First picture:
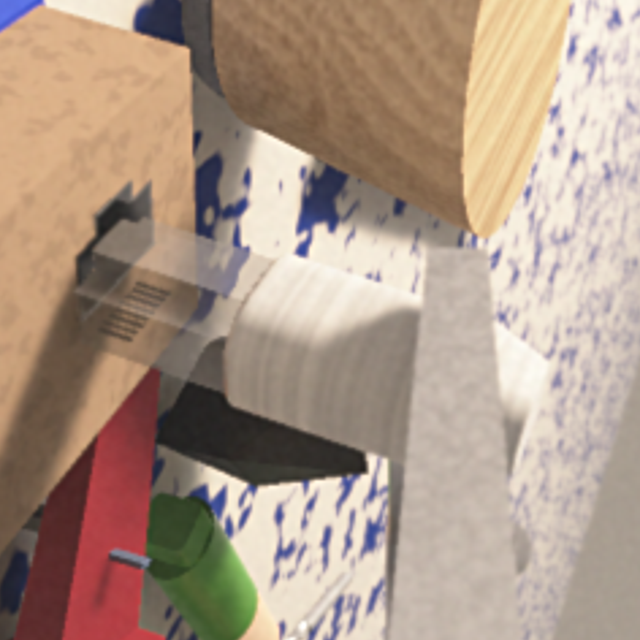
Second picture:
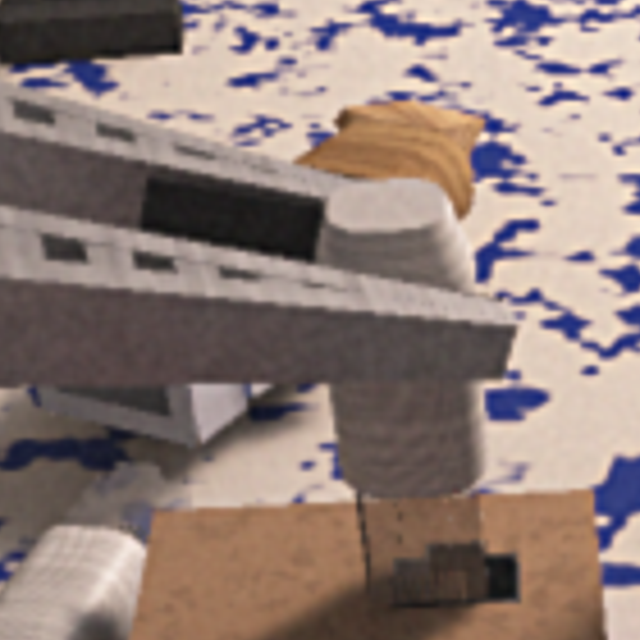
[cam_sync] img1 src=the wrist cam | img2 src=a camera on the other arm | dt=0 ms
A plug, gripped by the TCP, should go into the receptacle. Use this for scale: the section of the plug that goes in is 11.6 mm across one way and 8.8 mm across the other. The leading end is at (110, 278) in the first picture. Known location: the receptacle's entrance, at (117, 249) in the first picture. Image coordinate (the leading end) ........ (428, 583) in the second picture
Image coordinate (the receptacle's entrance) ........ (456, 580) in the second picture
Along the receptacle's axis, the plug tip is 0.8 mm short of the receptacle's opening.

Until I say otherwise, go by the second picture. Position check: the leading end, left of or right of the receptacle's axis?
Left
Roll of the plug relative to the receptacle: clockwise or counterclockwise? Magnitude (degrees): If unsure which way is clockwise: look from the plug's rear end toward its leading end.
2° counterclockwise
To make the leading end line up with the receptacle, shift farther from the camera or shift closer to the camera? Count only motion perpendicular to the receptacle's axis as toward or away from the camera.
Farther
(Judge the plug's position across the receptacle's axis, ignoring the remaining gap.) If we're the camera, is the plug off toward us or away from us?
toward us
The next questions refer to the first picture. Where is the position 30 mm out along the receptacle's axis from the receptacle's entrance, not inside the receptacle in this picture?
(412, 346)
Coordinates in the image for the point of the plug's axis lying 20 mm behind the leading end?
(307, 344)
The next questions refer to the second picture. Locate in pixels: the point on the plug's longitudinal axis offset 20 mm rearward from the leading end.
(410, 417)
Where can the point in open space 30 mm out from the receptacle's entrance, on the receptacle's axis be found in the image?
(431, 323)
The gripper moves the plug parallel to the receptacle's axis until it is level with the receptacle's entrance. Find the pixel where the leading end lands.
(429, 589)
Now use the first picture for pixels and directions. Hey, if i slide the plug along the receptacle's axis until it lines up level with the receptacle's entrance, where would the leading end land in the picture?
(102, 275)
